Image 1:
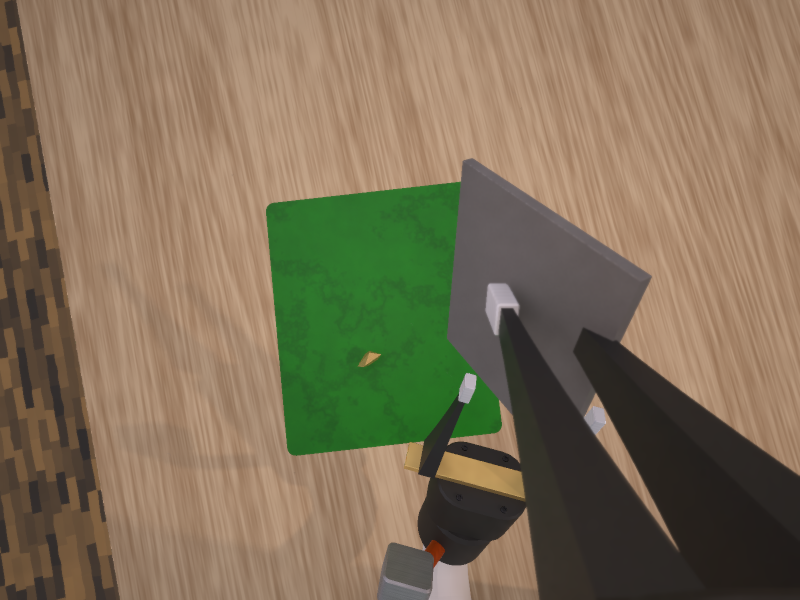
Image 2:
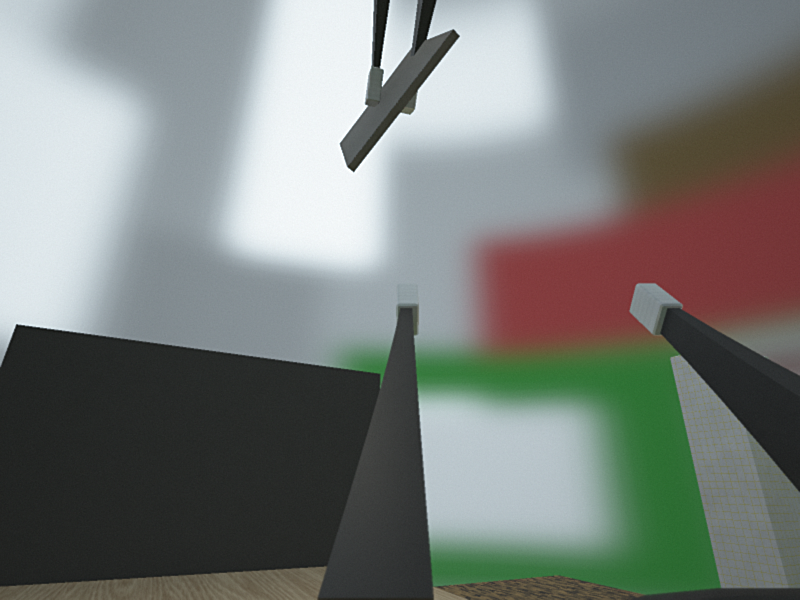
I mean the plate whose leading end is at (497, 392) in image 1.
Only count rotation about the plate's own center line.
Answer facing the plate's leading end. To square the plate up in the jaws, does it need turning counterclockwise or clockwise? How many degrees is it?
counterclockwise, 29 degrees
